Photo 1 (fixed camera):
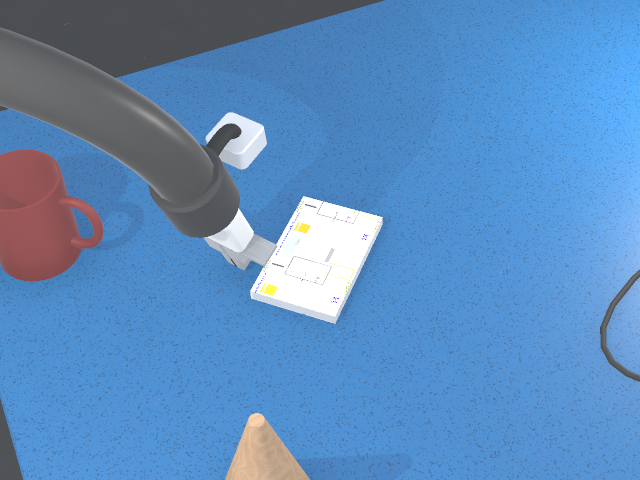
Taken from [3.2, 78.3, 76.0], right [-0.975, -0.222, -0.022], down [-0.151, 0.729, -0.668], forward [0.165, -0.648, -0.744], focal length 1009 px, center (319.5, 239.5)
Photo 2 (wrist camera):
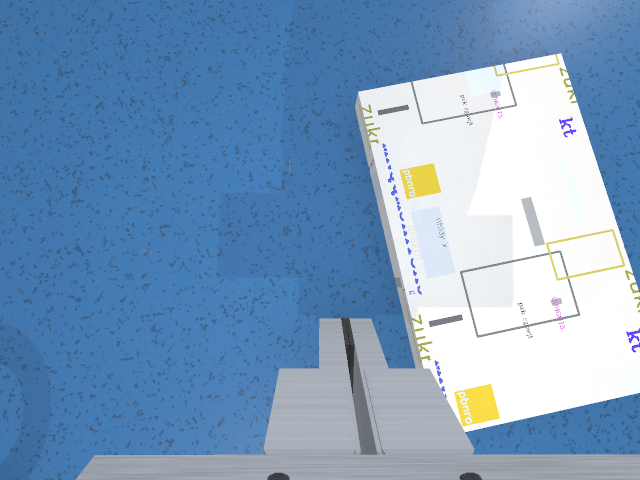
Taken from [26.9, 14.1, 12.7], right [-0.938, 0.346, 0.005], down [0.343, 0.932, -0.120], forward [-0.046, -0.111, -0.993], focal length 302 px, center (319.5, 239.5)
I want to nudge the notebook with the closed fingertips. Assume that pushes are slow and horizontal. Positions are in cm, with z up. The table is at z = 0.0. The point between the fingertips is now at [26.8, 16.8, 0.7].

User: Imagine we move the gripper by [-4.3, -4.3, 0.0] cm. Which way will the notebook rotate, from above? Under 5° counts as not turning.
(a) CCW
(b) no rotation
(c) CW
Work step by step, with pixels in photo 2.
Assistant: The push goes from [344, 341] to [406, 202].
In photo 2, it goes mostly up.
The center of mass is at [496, 232].
The push's line passes left of the center of mass.
Pushing up, left of the center of mass, turns it clockwise.
Answer: c
